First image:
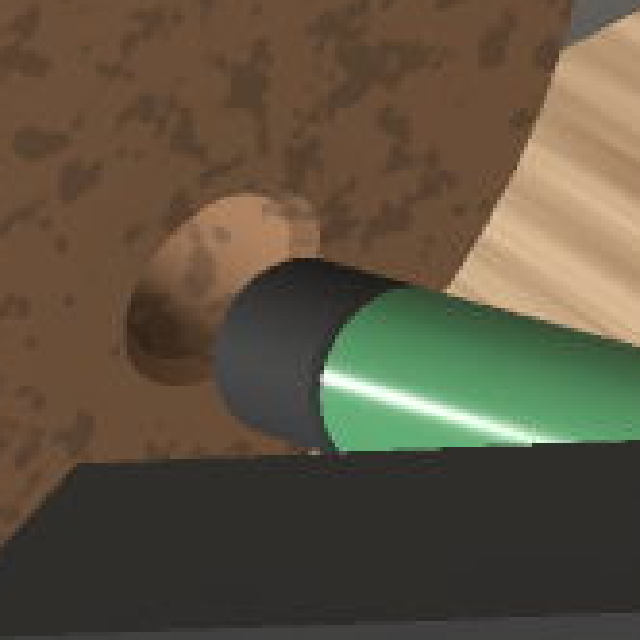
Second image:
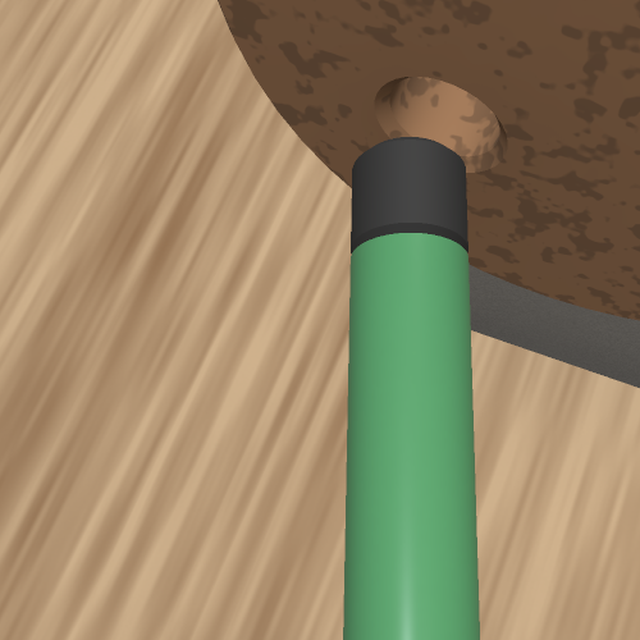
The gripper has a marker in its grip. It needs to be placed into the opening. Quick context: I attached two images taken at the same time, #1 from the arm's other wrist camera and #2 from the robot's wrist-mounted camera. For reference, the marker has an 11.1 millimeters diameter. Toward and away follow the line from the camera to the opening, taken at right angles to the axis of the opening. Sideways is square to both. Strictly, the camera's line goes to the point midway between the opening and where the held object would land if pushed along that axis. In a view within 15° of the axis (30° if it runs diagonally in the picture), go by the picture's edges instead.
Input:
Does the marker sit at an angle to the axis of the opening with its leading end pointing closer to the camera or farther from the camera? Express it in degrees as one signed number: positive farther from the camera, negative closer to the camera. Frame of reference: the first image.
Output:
18
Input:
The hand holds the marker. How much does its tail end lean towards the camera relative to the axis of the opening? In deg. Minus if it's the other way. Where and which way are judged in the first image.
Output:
18
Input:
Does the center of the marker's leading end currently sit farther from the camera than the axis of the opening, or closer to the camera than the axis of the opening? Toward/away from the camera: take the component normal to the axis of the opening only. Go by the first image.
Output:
farther
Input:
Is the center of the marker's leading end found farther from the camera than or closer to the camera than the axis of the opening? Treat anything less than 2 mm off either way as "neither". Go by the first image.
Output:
neither
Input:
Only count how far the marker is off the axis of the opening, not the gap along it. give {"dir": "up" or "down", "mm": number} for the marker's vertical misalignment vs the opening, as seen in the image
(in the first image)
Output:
{"dir": "down", "mm": 1}
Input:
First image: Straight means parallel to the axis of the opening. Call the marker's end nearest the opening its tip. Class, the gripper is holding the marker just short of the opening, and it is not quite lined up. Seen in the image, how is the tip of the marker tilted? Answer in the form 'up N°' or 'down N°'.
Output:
down 12°
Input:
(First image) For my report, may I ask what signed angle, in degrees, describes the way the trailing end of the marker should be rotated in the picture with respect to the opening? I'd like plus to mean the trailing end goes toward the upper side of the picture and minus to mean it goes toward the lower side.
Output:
-12°
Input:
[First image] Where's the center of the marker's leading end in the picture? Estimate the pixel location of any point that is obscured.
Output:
(284, 343)
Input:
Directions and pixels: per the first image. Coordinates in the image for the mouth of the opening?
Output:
(225, 286)
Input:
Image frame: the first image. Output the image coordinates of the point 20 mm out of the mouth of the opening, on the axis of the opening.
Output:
(469, 453)
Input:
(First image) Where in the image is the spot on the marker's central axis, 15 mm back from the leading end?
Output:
(456, 395)
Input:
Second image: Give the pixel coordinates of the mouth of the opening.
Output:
(440, 128)
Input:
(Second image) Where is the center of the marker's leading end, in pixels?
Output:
(408, 164)
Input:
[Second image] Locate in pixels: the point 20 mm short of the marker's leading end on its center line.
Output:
(410, 358)
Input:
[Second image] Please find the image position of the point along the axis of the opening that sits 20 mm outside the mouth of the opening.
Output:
(364, 303)
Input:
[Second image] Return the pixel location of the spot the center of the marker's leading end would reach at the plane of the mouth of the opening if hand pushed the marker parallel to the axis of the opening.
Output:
(426, 124)
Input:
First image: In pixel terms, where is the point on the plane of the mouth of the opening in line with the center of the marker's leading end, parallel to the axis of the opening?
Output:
(226, 303)
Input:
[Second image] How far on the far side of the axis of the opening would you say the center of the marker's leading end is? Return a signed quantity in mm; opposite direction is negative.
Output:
0
